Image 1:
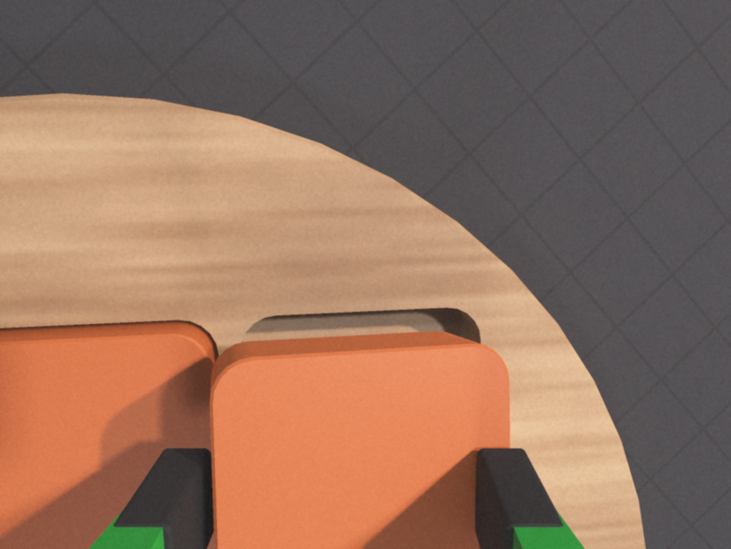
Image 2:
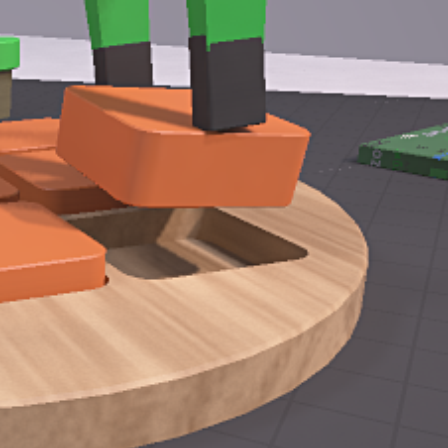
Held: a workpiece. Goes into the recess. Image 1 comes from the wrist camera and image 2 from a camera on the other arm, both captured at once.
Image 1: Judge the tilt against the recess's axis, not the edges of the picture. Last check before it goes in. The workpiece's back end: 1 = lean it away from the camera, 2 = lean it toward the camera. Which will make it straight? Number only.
1
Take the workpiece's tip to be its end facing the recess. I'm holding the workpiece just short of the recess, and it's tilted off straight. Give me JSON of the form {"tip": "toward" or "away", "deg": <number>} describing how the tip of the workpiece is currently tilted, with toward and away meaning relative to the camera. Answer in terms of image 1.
{"tip": "away", "deg": 4.8}
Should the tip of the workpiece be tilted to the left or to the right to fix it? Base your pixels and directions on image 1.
The tip should be tilted to the right.
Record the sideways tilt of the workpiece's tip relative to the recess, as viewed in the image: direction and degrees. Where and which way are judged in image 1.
Left, 6.5°
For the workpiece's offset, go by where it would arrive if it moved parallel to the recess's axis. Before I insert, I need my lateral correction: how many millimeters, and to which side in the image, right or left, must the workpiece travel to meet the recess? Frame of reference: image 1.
6.0 mm, right
